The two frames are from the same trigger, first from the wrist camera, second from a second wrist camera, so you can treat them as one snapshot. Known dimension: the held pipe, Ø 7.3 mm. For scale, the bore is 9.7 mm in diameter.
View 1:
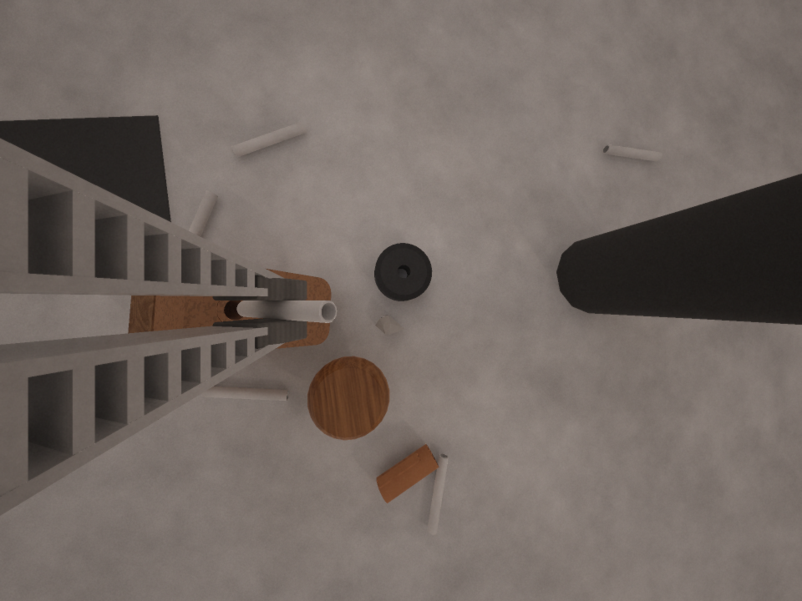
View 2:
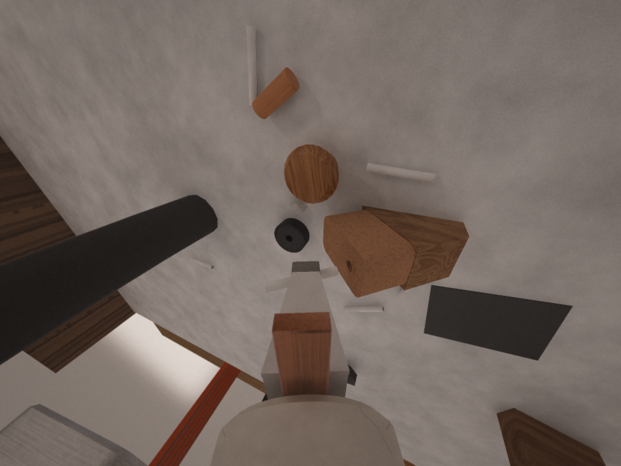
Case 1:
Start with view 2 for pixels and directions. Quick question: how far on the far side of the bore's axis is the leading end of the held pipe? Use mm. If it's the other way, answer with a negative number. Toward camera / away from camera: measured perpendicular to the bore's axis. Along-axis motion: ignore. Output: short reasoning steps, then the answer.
View 2: tip at (336, 270), bore at (348, 266)
View 1: tip at (245, 308), bore at (236, 309)
Let g be the gap along the axis, d the offset away from view 2's camera, and s the offset downward in view 2
s ≈ 1.1 mm
In view 2 it looks 10.3 mm out along the axis: 0.91 g + 0.41 d = 10.3
In view 1 it looks -0.6 mm across the axis (down is positive): -0.72 d - 0.69 s = -0.6
Solving: g = 11.4 mm, d = -0.2 mm
Answer: -0.2
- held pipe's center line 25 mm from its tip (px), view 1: (277, 309)
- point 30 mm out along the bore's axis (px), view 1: (270, 310)
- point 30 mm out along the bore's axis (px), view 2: (313, 275)
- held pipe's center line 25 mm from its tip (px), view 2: (305, 278)
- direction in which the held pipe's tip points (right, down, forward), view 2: [0.95, -0.17, 0.27]
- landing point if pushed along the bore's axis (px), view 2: (349, 267)
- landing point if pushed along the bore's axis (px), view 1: (234, 308)
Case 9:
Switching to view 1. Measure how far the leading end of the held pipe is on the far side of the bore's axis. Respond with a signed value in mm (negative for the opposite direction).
-0.9
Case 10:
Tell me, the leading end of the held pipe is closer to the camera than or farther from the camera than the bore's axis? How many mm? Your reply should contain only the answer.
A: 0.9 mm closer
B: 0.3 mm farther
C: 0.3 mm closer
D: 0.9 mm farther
A
